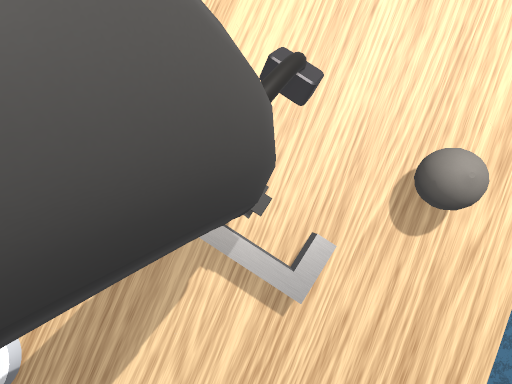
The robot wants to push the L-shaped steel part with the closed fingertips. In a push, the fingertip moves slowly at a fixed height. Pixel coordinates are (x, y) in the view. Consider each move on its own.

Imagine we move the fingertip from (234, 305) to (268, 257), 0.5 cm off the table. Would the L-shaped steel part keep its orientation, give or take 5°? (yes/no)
yes

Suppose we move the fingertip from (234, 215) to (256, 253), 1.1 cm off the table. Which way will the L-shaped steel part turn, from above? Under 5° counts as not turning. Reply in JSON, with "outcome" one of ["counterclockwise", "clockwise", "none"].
{"outcome": "counterclockwise"}

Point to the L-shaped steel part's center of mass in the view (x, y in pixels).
(268, 257)

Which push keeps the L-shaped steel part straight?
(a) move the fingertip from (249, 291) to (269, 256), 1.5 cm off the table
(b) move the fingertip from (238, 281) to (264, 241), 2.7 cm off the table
(a)

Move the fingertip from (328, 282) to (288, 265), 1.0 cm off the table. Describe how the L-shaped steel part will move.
It slides along with almost no turn.

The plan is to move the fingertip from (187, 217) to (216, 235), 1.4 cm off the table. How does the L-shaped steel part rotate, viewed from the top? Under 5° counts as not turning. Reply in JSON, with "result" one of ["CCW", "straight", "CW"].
{"result": "straight"}

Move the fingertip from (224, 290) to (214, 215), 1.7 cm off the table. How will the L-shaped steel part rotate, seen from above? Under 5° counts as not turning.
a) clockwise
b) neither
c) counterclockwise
a
